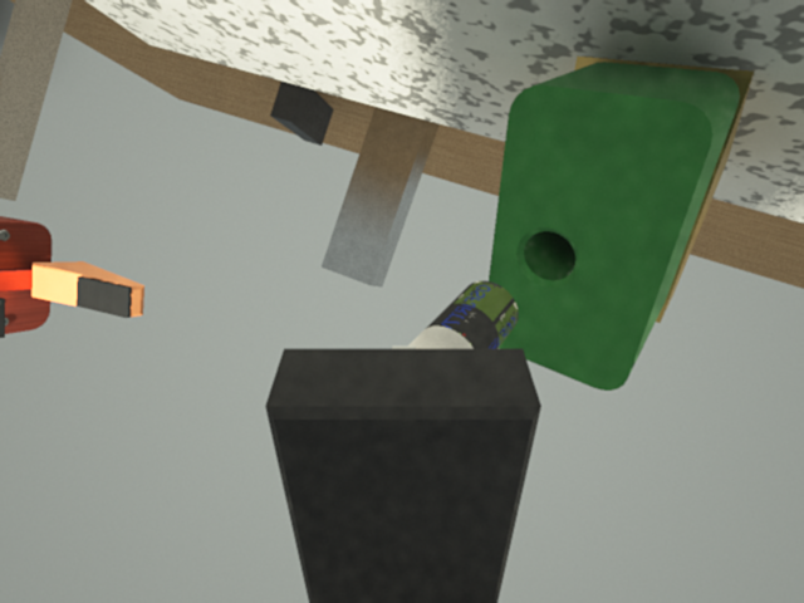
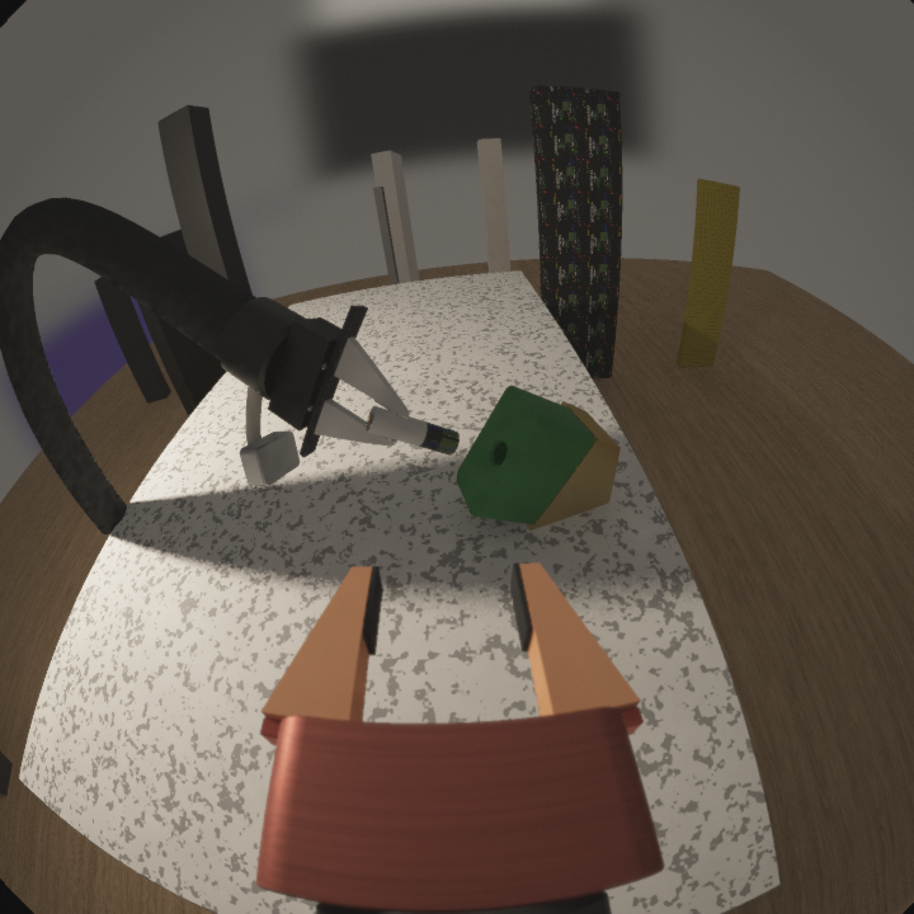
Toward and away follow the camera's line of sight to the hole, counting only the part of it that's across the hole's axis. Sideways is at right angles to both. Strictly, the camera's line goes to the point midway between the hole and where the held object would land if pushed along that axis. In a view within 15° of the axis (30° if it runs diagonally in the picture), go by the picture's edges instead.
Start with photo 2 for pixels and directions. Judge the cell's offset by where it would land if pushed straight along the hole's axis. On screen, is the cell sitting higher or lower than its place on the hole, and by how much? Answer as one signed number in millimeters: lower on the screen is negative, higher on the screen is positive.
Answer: -1.6 mm
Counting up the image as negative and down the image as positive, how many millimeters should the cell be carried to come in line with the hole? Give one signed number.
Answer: -1.6 mm
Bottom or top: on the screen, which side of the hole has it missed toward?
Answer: bottom
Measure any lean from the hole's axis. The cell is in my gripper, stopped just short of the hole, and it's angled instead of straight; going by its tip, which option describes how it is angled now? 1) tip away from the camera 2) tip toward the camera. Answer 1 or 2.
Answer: 2
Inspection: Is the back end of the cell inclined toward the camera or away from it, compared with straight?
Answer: The back end is inclined 2° away from the camera.
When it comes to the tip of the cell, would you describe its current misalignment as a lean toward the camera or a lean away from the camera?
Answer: Toward
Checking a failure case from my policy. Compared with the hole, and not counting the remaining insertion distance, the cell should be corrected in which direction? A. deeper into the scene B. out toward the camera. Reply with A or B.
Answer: A
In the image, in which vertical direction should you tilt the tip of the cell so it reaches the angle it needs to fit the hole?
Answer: Up
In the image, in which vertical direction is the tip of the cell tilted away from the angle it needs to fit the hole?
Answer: Down
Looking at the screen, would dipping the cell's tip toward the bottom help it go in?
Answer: No
